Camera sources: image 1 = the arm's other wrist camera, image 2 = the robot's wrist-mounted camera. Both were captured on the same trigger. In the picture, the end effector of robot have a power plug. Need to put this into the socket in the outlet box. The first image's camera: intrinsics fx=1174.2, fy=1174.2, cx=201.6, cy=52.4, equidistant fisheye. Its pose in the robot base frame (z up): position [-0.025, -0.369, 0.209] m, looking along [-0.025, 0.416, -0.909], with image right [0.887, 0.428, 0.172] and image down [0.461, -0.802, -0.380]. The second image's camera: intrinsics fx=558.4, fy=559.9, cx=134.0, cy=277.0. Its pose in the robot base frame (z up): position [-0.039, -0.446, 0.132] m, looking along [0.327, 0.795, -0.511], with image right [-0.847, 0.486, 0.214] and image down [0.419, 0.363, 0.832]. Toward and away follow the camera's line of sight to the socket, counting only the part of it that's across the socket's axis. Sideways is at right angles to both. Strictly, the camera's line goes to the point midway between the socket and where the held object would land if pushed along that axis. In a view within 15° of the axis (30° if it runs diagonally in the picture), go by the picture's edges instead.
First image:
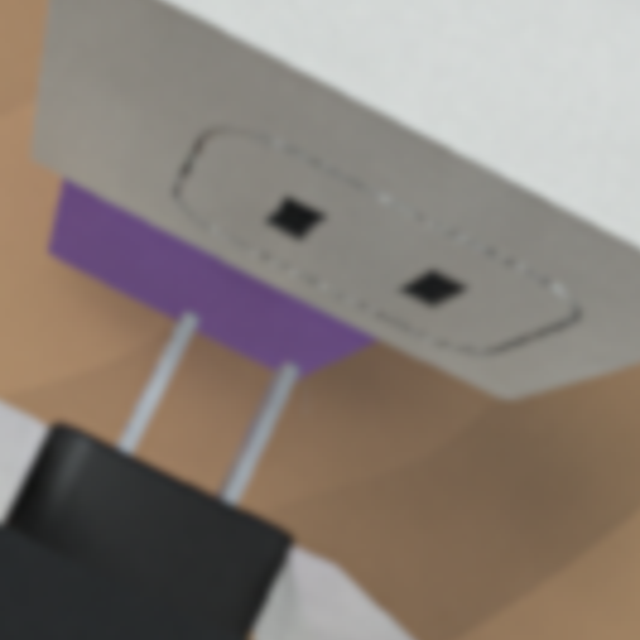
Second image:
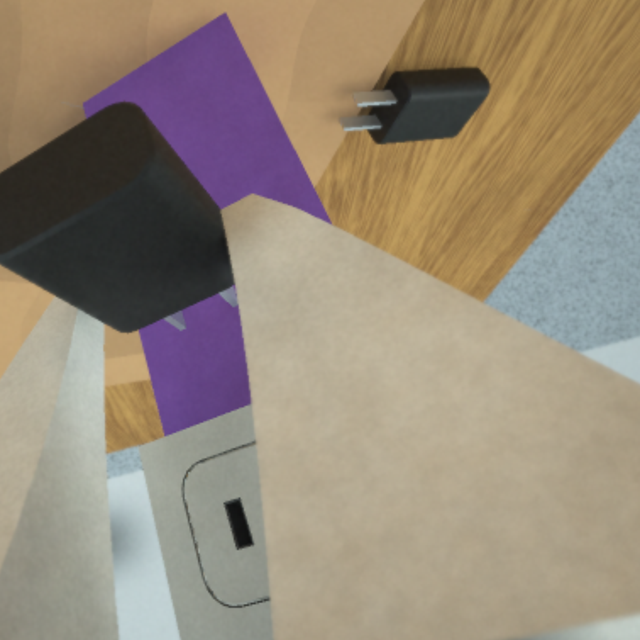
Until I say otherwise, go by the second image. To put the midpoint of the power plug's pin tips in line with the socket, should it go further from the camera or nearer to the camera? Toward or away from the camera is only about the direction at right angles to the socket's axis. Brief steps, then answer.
The second image: leading end at (206, 305), socket at (270, 513)
The first image: leading end at (239, 342), socket at (364, 254)
Let g be the gap along the axis, d the offset away from the second image's camera, and s the offset downward in the second image
s ≈ -29.7 mm
In the second image it looks 13.5 mm out along the axis: 0.28 g + 0.85 d + 0.44 s = 13.5
In the first image it looks 14.9 mm out along the axis: 0.94 g + 0.28 d - 0.17 s = 14.9
Solving: g = 1.3 mm, d = 30.8 mm
Answer: nearer
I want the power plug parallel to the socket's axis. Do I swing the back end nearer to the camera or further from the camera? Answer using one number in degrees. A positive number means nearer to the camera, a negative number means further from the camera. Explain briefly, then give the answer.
Leading end at (206, 305)
50 mm back along its center line: (75, 195)
If it were straight, that would be at (75, 195)
The difference has a component of 0.0 px further from the camera
At about 4.83 px/mm, that's 0.0 / 4.83 = 0.0 mm
Its back end leans asin(0.0 / 50) = 0° that way
Answer: 0
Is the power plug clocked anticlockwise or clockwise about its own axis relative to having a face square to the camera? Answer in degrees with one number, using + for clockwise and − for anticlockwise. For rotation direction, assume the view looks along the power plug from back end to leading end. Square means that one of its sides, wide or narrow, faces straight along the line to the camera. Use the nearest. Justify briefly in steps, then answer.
Across its leading end, its midline runs from (177, 318) to (235, 292)
Square to the camera, that would run from (185, 330) to (227, 280)
So it's rolled about 28° clockwise
Answer: 28
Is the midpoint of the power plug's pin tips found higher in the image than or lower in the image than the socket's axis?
higher
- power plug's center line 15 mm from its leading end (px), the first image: (182, 459)
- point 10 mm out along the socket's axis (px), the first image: (314, 365)
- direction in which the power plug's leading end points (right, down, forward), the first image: [0.43, -0.80, 0.42]
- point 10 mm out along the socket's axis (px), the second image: (252, 511)
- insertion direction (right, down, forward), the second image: [0.49, 0.36, 0.79]
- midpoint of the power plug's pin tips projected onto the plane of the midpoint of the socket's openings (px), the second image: (208, 307)
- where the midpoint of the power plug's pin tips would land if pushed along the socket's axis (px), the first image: (243, 333)
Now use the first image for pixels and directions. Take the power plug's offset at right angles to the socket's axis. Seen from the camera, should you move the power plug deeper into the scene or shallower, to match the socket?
Shallower
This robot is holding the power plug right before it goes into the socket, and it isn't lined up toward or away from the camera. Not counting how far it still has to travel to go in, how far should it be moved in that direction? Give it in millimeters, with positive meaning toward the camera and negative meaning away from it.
+42.3 mm
